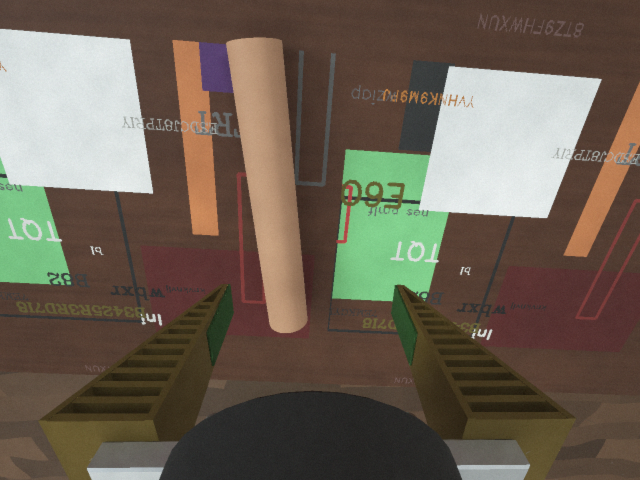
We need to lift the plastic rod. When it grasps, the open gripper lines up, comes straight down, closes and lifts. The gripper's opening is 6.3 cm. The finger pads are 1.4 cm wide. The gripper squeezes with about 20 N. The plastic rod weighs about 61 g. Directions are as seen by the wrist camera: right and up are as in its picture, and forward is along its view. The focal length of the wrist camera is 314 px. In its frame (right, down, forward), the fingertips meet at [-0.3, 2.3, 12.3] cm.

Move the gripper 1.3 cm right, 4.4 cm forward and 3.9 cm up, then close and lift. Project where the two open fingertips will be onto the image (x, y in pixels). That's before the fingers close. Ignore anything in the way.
[279, 208] and [397, 210]

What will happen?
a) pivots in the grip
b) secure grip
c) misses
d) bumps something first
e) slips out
d

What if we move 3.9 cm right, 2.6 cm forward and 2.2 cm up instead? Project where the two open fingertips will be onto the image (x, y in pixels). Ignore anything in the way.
[330, 241] and [461, 242]

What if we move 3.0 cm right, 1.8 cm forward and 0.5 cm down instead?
[310, 302] and [449, 303]

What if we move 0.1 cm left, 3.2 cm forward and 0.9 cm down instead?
[247, 304] and [375, 304]

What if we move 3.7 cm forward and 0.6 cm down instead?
[252, 296] and [376, 297]
